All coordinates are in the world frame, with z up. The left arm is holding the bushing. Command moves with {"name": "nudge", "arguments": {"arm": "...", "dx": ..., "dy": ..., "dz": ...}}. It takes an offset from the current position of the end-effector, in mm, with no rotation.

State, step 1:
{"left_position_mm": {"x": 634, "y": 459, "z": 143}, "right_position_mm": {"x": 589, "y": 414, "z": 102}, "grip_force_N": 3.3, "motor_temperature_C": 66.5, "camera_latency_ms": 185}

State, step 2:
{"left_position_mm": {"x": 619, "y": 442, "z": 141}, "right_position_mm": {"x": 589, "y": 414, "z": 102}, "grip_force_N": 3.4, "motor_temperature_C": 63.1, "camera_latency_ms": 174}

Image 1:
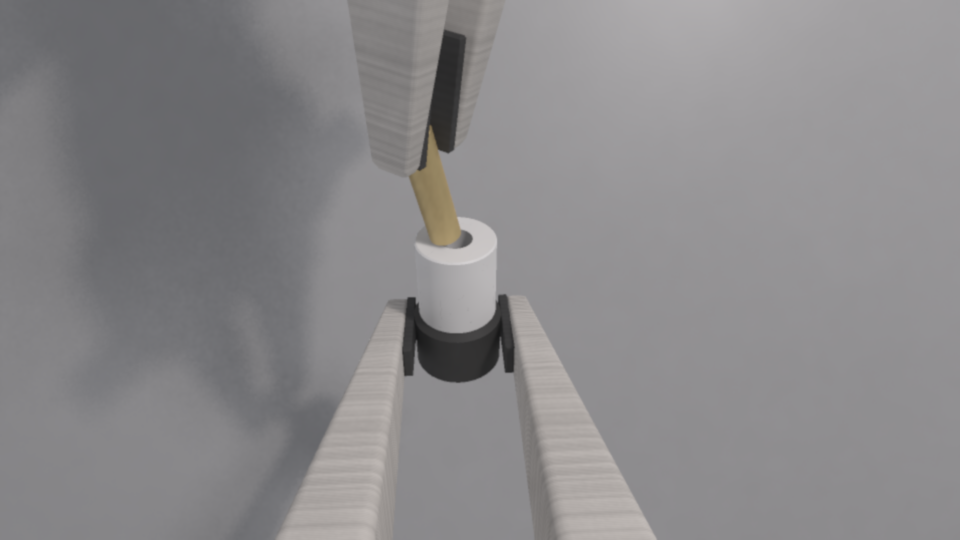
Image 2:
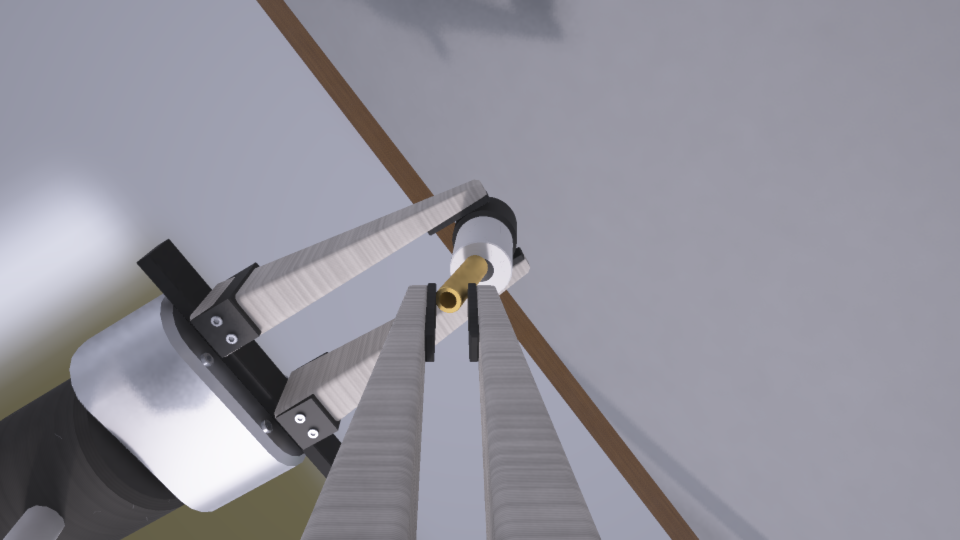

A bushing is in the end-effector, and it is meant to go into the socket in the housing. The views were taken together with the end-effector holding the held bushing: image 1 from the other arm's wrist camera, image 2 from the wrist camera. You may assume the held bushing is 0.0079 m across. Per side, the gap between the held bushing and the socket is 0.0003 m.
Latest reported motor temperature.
63.1 C
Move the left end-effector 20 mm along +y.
{"name": "nudge", "arguments": {"arm": "left", "dx": 0, "dy": 20, "dz": 0}}
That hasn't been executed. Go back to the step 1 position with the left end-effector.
{"name": "nudge", "arguments": {"arm": "left", "dx": 15, "dy": 17, "dz": 2}}
